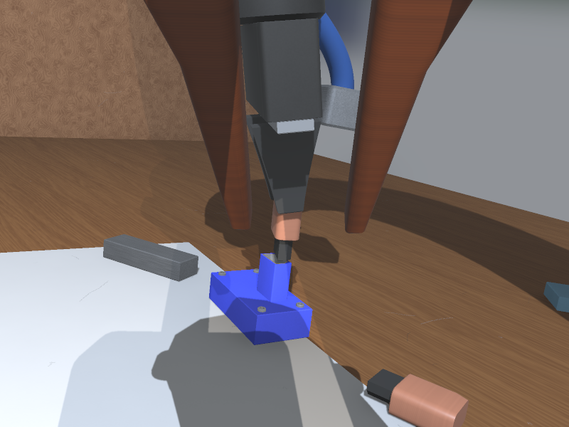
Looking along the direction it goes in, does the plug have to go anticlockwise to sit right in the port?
Yes
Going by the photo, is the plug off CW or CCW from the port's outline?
It's off 19.2° CW.
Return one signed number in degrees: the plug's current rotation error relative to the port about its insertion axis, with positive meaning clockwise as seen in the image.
19.2
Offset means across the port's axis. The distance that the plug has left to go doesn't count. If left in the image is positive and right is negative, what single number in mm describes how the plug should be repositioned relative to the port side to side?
+3.6 mm
